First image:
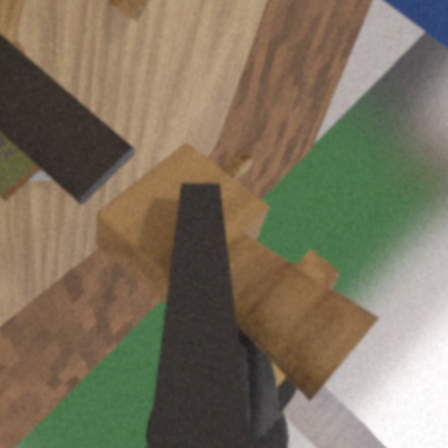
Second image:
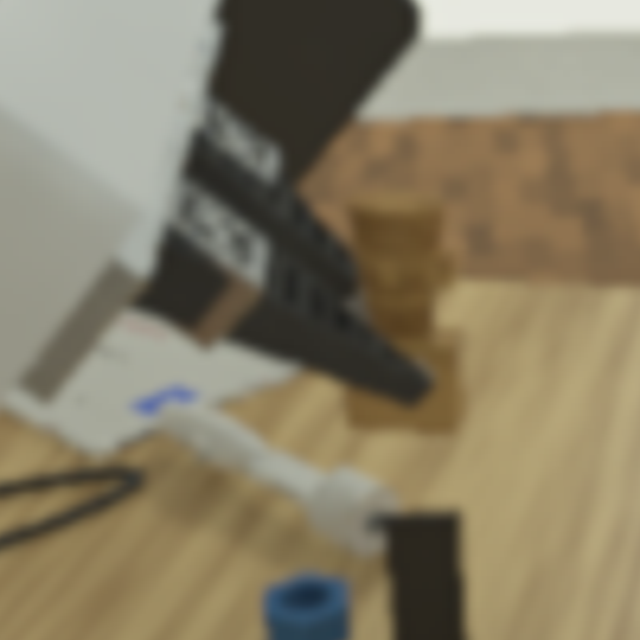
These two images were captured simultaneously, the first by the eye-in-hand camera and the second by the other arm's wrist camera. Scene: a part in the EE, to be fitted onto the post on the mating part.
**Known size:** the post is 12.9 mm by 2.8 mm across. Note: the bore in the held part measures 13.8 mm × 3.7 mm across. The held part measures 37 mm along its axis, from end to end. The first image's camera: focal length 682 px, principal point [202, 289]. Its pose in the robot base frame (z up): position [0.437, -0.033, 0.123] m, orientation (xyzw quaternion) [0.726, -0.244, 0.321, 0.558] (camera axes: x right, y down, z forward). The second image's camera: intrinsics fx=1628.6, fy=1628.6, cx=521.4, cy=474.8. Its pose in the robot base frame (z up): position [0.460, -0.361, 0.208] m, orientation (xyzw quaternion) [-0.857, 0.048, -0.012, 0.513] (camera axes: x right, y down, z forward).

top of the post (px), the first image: [107, 176]
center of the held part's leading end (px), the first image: [141, 192]
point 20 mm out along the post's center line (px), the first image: [197, 255]
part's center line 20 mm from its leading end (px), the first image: [248, 279]
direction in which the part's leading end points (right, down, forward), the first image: [-0.75, -0.62, 0.22]
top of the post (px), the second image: [421, 513]
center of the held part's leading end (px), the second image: [406, 423]
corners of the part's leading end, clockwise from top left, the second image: [358, 410], [467, 416], [456, 436], [344, 429]
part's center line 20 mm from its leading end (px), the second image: [400, 305]
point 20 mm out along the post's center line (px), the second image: [413, 399]
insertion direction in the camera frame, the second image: [0.03, 0.88, 0.47]
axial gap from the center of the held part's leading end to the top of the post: 10.3 mm
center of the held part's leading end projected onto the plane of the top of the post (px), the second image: [410, 479]
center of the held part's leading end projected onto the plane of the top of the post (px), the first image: [90, 148]
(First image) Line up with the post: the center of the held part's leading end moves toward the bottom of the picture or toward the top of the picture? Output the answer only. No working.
down
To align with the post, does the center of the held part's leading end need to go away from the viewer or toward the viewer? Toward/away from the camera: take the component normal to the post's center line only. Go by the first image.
away
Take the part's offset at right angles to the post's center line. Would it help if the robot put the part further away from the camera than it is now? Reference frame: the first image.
Yes
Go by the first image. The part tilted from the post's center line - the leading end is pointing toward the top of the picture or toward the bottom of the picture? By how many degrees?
2° down
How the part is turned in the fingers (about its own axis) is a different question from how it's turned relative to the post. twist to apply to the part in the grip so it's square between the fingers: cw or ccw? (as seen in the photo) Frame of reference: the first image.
ccw
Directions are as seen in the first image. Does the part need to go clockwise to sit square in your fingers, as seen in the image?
No
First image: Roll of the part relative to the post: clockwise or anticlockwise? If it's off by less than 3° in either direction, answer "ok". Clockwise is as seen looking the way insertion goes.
clockwise
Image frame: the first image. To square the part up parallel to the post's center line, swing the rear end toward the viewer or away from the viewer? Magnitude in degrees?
3° away
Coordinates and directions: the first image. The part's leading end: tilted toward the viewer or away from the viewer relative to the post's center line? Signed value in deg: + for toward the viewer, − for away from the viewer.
-3
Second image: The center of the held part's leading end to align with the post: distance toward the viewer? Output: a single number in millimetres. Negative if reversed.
12.0
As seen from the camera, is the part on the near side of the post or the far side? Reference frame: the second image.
far
